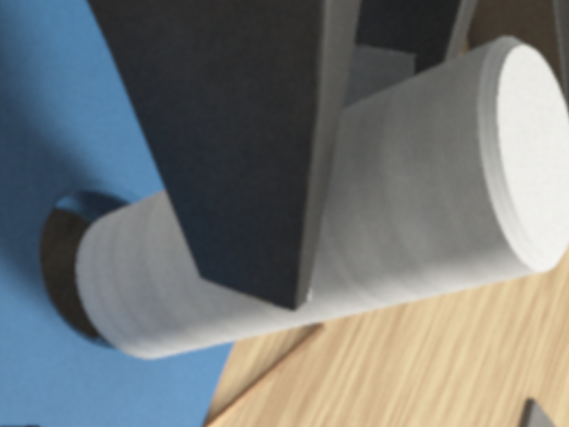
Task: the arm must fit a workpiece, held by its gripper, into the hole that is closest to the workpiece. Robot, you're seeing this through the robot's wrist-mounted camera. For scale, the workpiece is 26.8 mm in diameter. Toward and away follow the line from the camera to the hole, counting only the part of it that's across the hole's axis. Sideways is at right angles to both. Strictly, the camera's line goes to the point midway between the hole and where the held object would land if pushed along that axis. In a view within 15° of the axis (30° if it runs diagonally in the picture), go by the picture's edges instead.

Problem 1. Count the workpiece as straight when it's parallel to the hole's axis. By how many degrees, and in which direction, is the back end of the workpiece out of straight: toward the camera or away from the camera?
3°, away from the camera

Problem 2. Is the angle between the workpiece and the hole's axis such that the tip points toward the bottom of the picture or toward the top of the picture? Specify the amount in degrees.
down, 4°

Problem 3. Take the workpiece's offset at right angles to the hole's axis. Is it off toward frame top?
No

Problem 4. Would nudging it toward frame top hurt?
No

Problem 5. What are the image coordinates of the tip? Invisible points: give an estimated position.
(134, 288)

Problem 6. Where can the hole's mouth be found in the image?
(112, 266)

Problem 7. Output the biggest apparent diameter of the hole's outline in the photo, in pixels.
159 px

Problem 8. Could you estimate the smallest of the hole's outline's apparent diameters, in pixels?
123 px

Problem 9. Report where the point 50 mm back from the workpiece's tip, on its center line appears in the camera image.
(345, 218)

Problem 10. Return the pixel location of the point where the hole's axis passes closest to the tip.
(121, 264)

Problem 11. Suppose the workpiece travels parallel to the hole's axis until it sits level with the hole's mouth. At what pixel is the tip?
(125, 290)

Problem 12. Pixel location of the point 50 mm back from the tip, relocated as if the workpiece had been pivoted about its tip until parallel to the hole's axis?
(339, 247)
